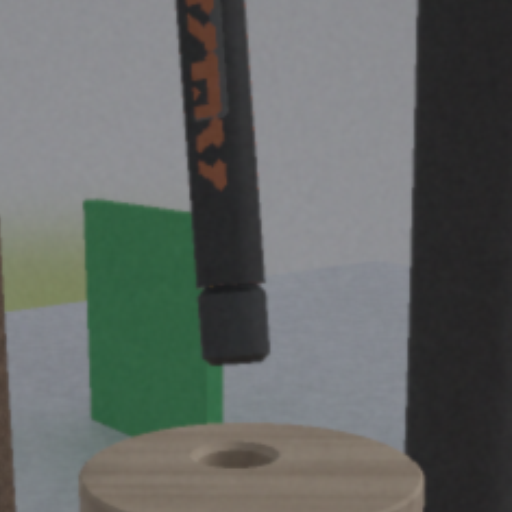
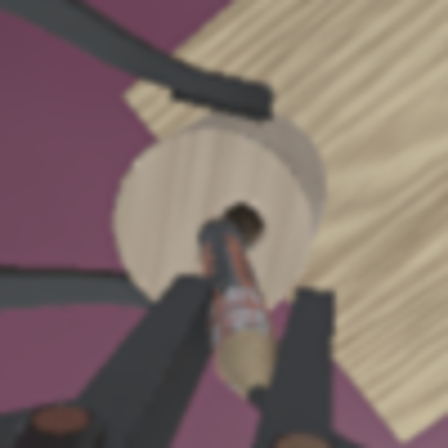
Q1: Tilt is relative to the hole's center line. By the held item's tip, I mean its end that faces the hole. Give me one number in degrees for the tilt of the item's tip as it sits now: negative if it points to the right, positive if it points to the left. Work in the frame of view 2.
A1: +12°

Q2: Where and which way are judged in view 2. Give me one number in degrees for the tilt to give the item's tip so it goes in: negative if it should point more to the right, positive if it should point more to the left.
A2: -12°

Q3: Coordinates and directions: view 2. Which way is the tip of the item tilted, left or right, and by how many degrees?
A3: Left, 12 degrees

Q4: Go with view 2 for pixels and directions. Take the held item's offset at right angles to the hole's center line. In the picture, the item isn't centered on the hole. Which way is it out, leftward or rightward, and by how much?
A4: Leftward, 2.4 mm

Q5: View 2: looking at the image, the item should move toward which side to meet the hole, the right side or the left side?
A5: the right side

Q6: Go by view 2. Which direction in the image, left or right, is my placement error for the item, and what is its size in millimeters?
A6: Left, 2.4 mm

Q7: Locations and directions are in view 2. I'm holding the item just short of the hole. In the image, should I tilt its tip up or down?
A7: Up
